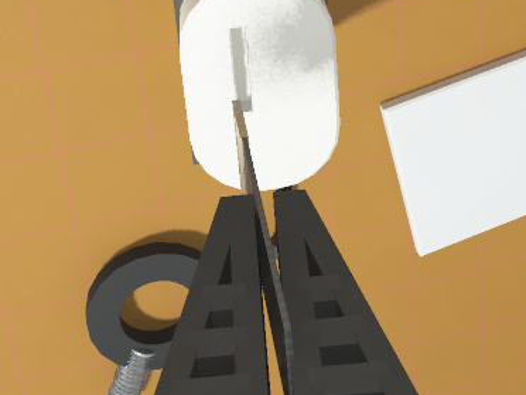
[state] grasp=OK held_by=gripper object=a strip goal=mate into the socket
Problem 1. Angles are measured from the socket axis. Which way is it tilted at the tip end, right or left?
left
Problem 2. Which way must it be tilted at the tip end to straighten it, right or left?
right
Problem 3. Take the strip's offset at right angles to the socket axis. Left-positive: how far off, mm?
1.7 mm
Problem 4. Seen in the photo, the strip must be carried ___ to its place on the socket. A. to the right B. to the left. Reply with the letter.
A
